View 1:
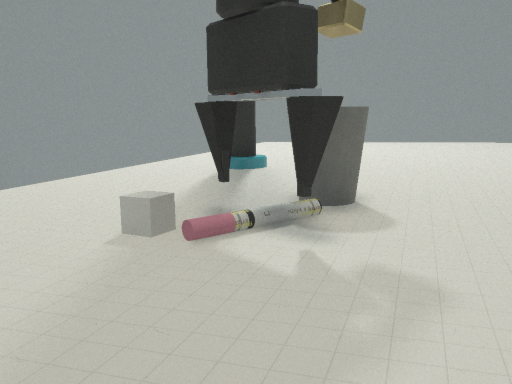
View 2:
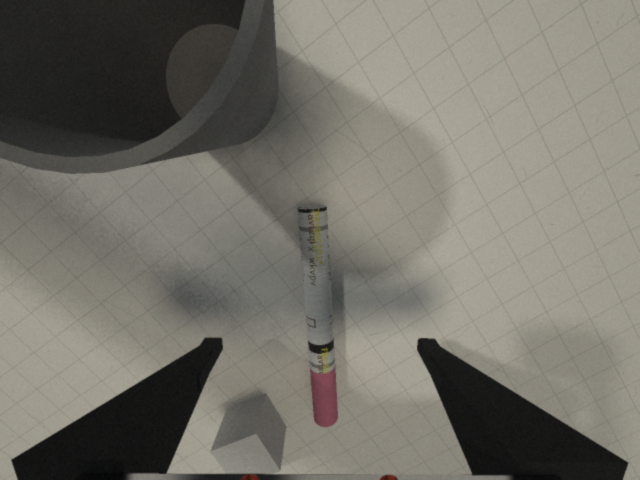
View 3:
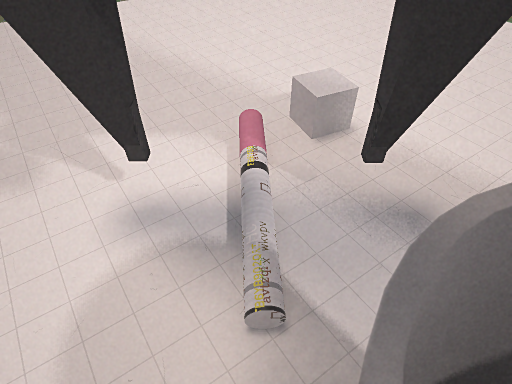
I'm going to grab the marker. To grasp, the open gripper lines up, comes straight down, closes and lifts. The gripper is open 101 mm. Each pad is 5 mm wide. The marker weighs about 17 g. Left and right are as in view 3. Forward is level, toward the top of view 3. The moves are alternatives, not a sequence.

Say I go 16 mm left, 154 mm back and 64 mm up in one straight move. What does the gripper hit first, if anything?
The cup

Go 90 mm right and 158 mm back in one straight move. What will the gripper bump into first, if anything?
The cup

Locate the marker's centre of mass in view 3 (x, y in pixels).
(255, 191)

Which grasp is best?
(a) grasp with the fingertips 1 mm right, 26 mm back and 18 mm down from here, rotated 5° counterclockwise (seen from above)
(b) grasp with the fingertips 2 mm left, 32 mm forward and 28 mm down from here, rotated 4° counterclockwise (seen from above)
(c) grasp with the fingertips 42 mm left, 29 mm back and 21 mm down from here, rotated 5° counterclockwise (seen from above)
(b)

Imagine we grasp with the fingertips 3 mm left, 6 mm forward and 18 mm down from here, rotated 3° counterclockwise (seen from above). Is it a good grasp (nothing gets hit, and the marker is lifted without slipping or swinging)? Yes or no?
No

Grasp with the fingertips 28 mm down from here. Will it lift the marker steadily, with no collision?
Yes

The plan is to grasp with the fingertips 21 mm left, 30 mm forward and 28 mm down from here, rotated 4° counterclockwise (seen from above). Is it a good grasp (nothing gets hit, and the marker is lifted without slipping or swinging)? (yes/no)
yes

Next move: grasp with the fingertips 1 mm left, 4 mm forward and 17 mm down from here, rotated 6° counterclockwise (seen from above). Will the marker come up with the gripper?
No.
